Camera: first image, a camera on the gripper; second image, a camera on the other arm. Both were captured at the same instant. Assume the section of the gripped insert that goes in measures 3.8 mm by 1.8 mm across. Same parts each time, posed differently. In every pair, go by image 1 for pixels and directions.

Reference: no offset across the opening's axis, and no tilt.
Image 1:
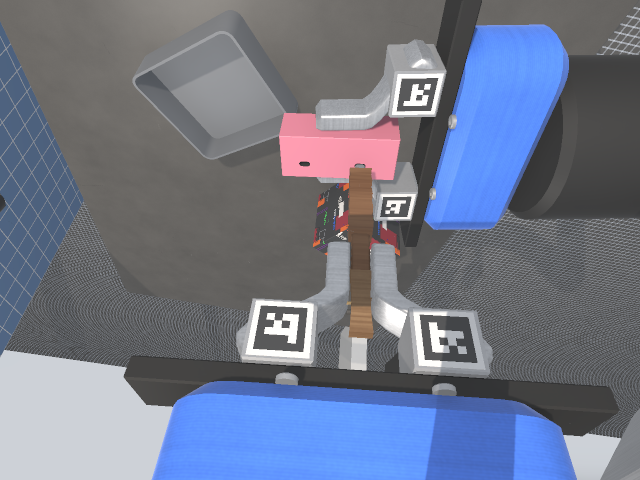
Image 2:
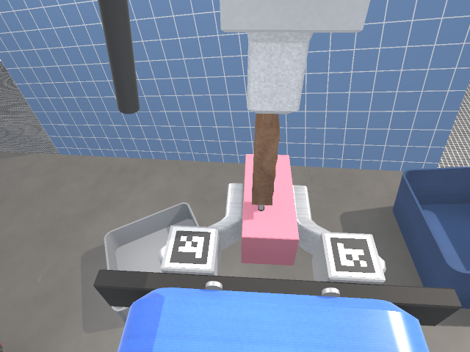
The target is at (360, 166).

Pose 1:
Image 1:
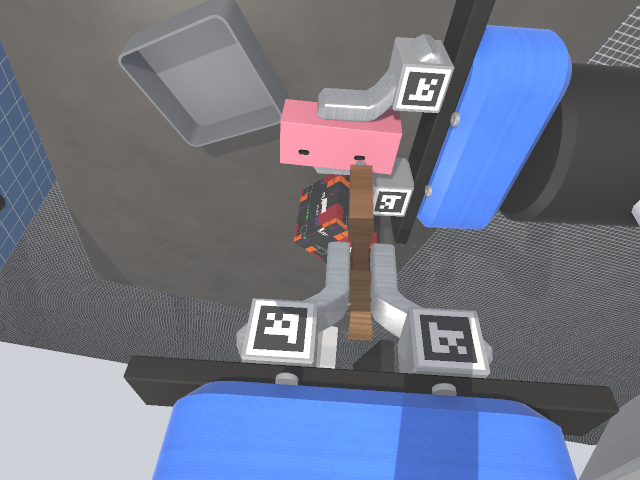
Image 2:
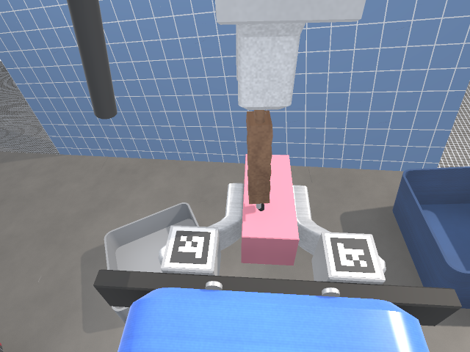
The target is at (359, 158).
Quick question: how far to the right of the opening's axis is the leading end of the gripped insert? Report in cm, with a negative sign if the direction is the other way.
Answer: 0.06
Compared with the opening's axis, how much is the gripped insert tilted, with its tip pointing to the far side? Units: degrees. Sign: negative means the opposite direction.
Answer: -2
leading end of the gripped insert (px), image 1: (361, 162)
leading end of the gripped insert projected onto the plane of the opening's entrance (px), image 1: (361, 160)
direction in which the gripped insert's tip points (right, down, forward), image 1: [0.08, -0.76, 0.64]

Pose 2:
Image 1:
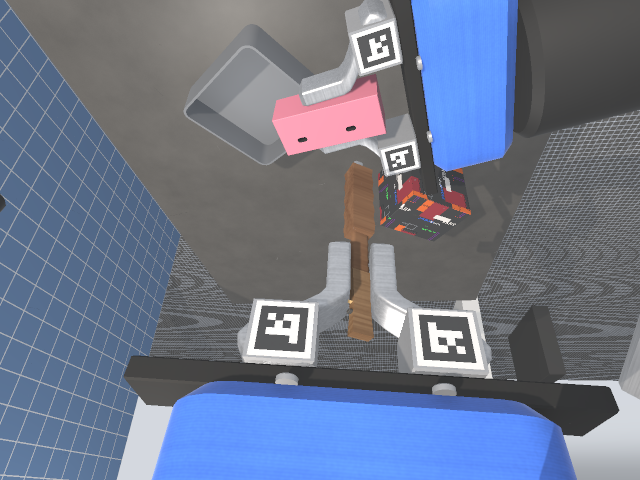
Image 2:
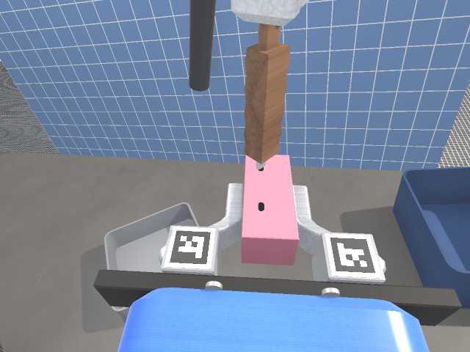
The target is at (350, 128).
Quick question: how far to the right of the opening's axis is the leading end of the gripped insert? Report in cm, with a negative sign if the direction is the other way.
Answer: 0.29
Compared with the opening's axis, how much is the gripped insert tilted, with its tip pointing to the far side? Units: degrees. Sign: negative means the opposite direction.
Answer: 0
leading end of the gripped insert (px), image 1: (358, 163)
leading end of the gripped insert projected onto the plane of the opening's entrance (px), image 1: (357, 129)
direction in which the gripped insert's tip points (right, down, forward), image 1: [0.06, -0.76, 0.65]

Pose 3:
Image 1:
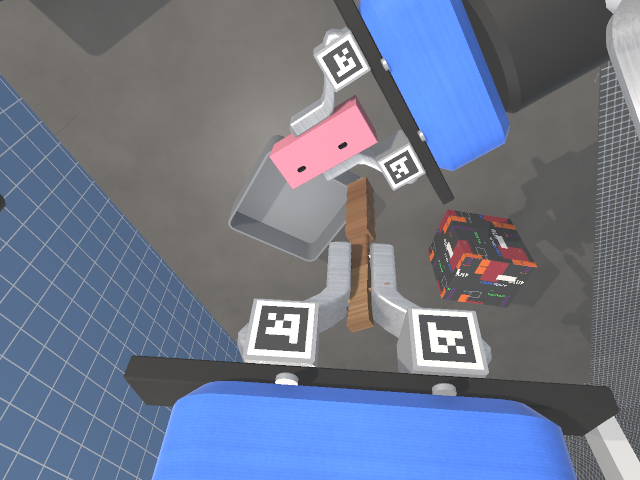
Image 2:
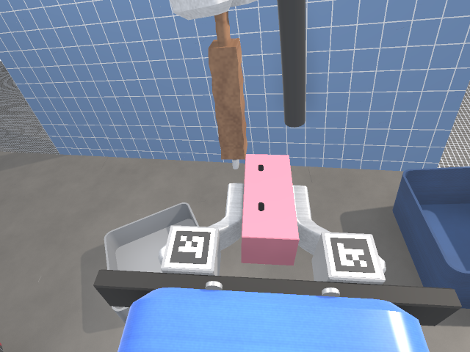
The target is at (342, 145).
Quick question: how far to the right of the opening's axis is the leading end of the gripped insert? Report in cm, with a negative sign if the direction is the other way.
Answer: 0.69
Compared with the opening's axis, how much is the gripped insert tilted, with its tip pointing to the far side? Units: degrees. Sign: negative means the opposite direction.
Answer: -6
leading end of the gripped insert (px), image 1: (360, 180)
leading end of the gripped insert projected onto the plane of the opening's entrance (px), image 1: (358, 158)
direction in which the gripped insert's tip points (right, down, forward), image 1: [0.09, -0.63, 0.77]

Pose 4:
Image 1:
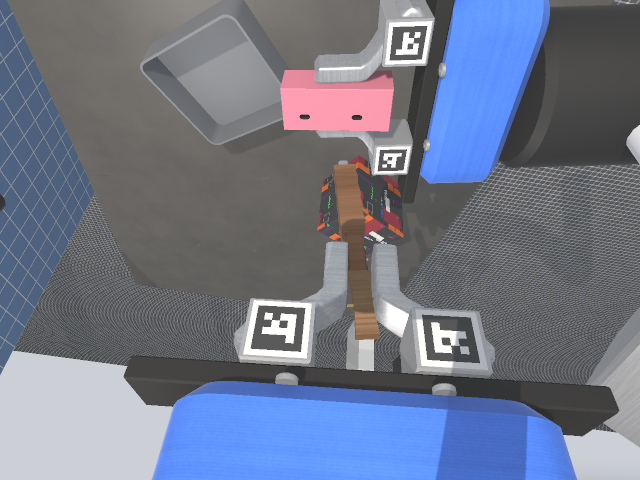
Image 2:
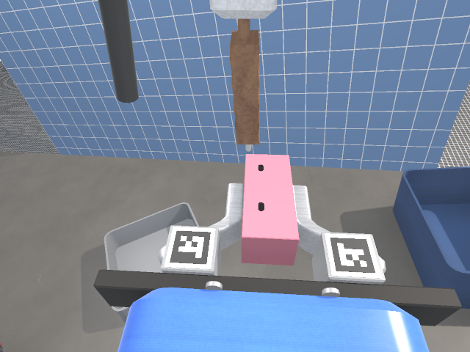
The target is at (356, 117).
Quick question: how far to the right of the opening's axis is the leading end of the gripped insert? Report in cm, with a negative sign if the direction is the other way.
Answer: -0.51
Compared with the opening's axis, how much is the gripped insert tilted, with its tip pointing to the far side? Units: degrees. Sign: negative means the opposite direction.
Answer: -3
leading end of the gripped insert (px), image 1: (343, 162)
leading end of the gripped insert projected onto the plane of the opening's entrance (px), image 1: (344, 128)
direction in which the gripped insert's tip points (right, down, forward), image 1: [-0.05, -0.77, 0.64]
